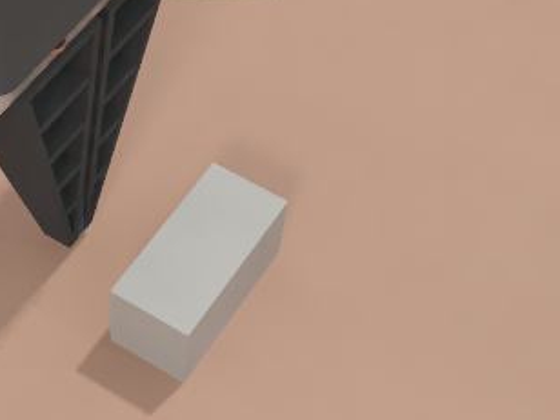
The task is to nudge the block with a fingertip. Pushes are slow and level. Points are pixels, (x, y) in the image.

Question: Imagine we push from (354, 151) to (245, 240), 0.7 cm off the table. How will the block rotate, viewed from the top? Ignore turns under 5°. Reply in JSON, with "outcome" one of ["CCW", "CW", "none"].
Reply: {"outcome": "none"}
